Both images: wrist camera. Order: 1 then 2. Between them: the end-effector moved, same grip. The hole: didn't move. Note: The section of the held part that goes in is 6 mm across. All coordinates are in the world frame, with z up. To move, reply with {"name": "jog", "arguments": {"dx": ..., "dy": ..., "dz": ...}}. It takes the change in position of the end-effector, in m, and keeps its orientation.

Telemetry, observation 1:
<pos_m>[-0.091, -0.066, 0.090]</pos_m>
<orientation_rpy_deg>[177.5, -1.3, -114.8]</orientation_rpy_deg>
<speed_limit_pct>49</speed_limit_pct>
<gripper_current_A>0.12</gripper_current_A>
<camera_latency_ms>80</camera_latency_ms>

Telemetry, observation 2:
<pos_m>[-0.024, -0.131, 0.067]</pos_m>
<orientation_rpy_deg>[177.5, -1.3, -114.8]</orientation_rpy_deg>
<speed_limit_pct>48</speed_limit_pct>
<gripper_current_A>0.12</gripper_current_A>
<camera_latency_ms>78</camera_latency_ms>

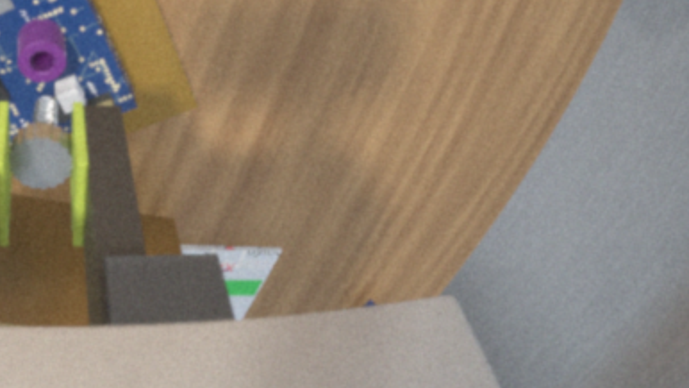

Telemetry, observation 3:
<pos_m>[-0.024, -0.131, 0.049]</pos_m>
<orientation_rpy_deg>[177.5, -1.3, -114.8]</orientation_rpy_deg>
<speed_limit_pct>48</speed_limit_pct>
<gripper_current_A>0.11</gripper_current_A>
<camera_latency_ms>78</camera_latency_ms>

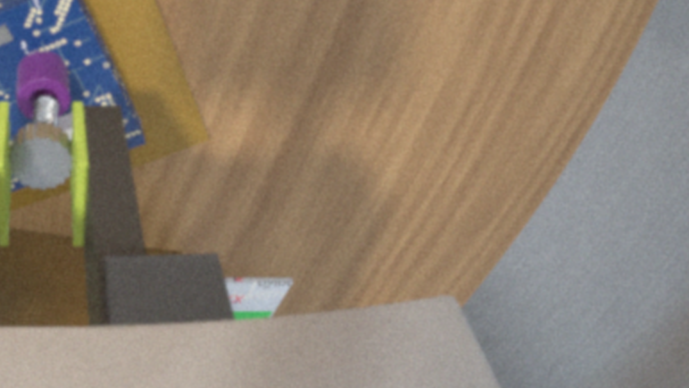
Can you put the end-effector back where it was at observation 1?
{"name": "jog", "arguments": {"dx": -0.067, "dy": 0.065, "dz": 0.041}}
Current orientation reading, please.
[177.5, -1.3, -114.8]
